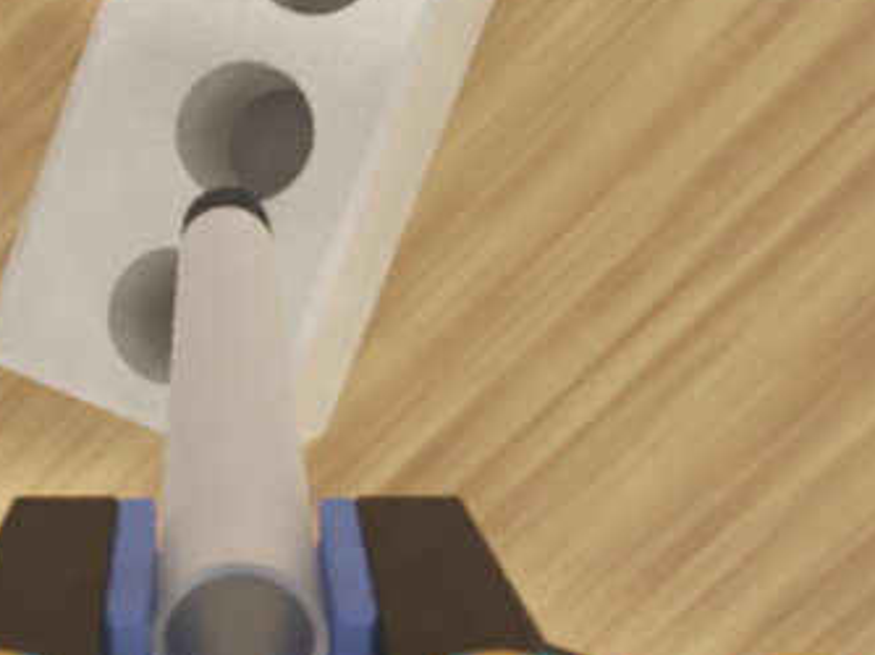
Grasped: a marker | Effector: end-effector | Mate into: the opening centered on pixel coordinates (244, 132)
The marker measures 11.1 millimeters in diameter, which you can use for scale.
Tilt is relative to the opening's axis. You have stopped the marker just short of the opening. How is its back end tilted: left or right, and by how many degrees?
Right, 11.4°
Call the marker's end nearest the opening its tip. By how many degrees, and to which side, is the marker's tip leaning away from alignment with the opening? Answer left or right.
11.4 degrees, left
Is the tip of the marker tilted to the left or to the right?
The tip is tilted to the left.
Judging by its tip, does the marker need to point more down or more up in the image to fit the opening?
down
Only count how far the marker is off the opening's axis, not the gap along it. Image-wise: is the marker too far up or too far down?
Too far down
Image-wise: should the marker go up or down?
Up
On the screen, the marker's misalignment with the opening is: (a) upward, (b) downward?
(b) downward
